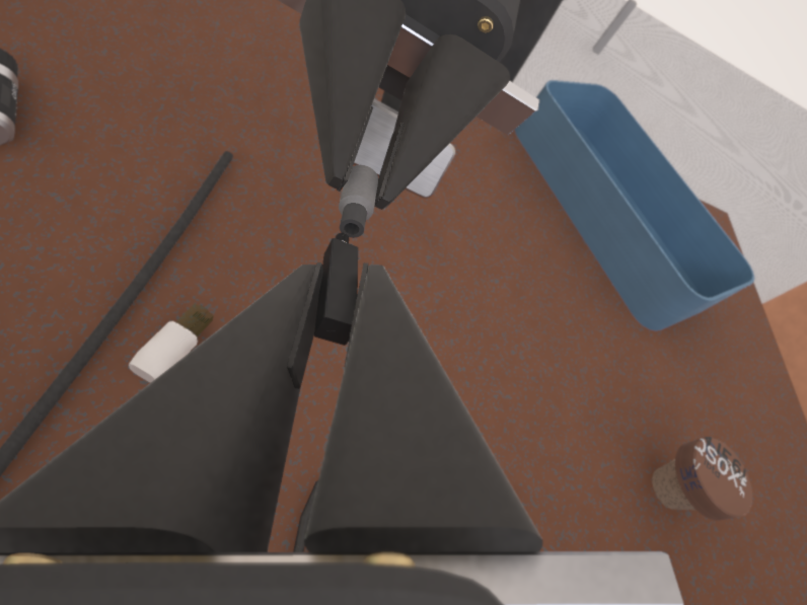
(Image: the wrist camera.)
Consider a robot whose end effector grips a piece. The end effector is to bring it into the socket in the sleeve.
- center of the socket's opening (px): (351, 228)
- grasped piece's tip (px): (342, 238)
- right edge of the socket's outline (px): (359, 230)
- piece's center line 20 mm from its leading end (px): (338, 288)
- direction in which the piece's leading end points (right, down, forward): [-0.14, -0.58, 0.80]
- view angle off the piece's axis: 33°
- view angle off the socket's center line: 43°
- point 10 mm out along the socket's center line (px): (346, 255)
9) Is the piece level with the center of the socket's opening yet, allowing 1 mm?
no
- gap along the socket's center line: 4.8 mm
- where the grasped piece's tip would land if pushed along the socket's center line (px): (344, 225)
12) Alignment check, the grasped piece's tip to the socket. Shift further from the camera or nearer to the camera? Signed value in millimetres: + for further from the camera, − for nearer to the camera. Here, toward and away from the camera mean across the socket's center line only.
0.5
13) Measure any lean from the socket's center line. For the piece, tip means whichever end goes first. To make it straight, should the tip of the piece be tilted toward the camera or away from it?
The tip should be tilted 11° toward the camera.
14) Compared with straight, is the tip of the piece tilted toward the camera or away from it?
The tip is tilted 11° away from the camera.
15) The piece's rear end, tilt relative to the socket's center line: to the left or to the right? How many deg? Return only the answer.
5° right
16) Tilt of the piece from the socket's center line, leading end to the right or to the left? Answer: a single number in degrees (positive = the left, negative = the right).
5
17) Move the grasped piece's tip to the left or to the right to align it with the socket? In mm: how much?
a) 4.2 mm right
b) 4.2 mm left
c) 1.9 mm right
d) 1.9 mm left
c
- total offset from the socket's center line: 2.0 mm
